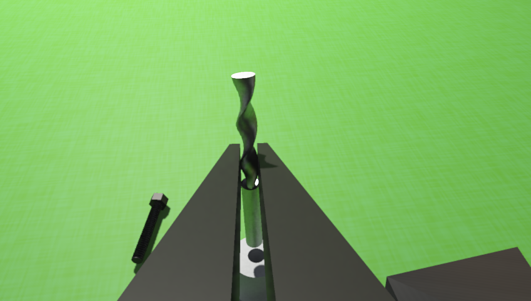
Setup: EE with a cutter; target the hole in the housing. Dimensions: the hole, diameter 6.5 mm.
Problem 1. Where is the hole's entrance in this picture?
(256, 255)

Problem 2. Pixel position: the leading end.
(254, 241)

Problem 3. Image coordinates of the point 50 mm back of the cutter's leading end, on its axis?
(247, 135)

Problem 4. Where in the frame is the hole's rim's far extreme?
(256, 248)

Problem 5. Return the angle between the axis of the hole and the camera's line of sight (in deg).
34.9°

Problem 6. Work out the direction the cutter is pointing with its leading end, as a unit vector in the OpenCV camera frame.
[0.02, 0.76, 0.65]

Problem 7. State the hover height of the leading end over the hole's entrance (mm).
8.3 mm

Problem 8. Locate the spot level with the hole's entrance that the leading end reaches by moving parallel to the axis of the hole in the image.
(254, 255)

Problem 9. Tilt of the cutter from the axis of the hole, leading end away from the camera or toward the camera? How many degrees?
Away, 0.9°

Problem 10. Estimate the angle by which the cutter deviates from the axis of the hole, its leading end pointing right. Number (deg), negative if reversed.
1.5
